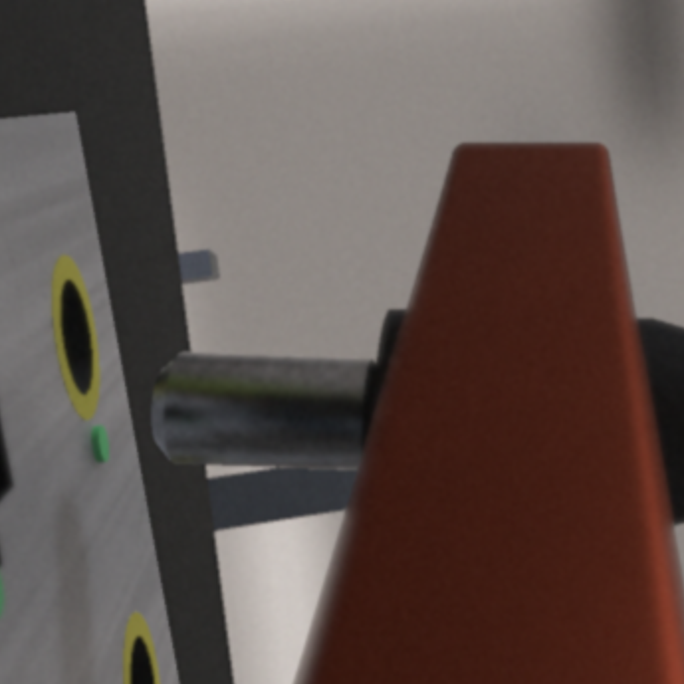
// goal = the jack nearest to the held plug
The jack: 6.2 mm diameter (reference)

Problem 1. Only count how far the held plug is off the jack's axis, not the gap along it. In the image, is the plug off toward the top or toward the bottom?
Bottom
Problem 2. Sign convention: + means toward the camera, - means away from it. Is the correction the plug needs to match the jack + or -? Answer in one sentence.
The correction is -.
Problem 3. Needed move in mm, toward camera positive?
-4.6 mm
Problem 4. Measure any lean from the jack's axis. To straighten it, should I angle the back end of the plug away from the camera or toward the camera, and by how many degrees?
Away from the camera, 6 degrees
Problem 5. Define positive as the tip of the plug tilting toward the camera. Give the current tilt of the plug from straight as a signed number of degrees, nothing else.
-6
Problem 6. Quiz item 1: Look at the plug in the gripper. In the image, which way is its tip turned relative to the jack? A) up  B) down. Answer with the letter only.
A
